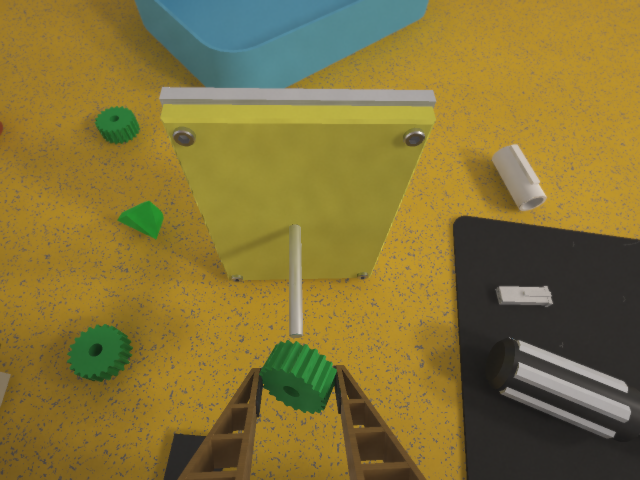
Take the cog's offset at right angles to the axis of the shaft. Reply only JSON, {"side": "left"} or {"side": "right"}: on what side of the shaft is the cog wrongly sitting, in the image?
{"side": "right"}

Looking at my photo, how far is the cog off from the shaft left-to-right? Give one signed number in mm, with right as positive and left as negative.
+3.0 mm

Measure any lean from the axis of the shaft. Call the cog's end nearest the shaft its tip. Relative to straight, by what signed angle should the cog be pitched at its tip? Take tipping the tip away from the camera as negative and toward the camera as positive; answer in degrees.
+20°

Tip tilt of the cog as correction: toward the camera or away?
As correction, the tip should be tilted 20° toward the camera.

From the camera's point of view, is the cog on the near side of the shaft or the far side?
The far side.

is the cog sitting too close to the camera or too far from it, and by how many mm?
too far from the camera, 2.5 mm

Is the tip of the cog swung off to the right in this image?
Yes.

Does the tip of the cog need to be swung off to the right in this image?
No.

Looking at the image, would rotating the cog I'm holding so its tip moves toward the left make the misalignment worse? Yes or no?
No
